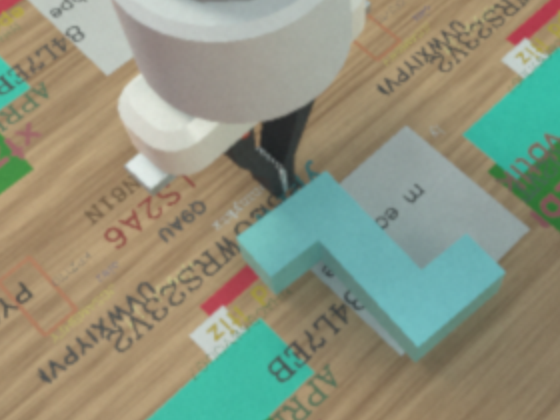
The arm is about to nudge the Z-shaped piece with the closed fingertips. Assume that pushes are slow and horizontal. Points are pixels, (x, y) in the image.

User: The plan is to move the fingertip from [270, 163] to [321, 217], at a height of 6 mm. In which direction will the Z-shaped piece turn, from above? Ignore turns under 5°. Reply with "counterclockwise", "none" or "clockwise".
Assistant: none
